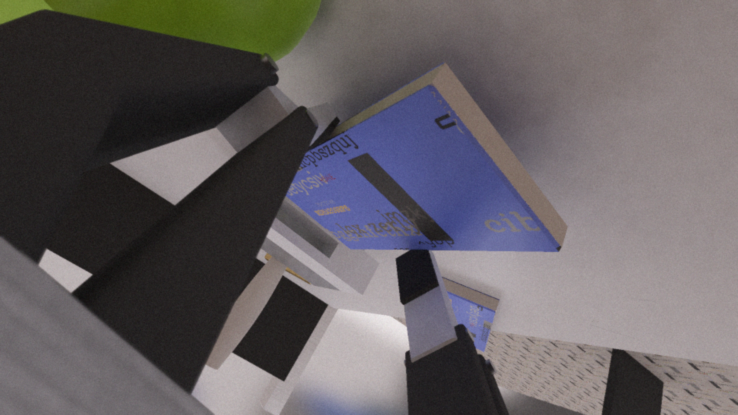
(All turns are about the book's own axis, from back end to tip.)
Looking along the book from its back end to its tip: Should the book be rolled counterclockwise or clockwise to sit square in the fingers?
Clockwise
